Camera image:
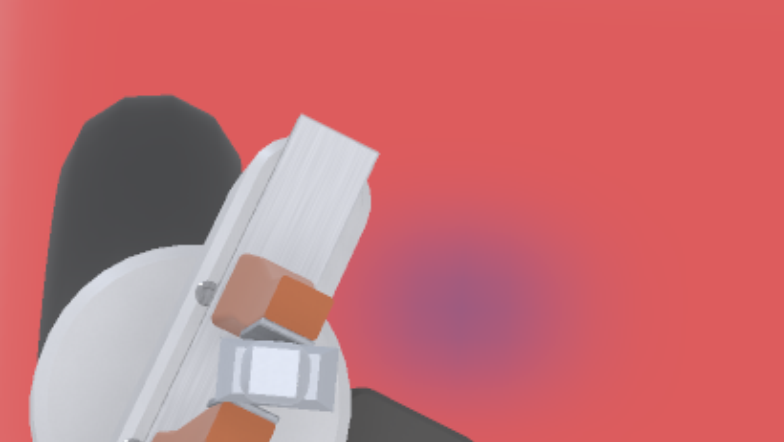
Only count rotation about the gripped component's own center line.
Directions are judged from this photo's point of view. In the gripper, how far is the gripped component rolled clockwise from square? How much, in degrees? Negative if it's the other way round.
-20
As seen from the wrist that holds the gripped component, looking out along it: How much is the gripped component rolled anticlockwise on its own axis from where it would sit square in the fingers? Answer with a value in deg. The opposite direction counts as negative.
-20
